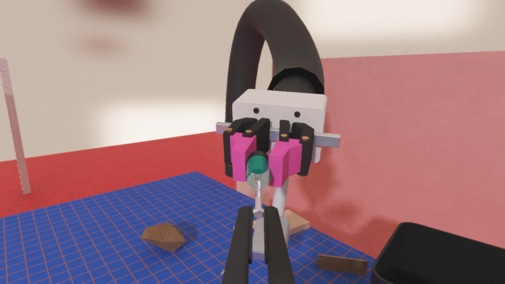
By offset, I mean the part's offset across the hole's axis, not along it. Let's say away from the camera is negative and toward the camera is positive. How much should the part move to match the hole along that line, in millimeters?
-15 mm

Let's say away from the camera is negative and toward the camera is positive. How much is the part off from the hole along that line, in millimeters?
+15 mm

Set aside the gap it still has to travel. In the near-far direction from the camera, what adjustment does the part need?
Move it farther from the camera.
